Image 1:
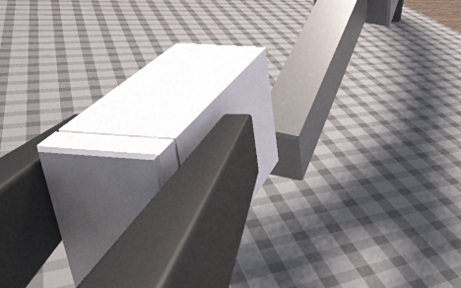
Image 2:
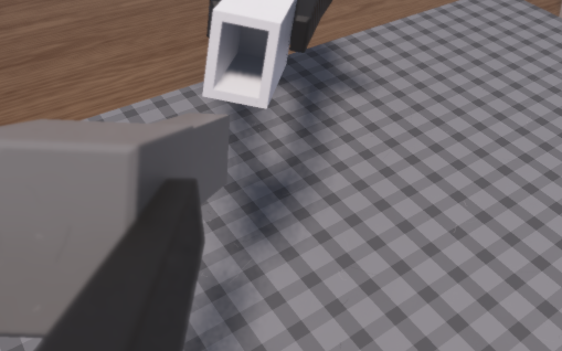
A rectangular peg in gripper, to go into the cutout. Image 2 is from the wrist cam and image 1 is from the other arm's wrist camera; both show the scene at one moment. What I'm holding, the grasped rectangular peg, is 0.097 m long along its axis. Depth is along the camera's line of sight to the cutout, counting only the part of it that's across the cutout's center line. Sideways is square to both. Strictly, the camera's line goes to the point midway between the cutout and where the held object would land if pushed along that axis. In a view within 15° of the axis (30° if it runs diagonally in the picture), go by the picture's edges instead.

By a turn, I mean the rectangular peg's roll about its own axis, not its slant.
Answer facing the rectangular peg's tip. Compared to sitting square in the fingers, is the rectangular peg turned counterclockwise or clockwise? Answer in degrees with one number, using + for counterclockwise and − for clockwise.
3

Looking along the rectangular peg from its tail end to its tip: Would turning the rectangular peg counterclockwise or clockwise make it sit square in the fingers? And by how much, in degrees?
Counterclockwise, 3 degrees

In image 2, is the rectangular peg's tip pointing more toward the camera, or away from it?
Away

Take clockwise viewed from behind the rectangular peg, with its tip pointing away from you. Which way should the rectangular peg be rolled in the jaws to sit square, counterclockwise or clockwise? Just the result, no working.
Counterclockwise

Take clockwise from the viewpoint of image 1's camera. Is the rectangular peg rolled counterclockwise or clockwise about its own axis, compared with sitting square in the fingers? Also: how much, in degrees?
Counterclockwise, 3 degrees
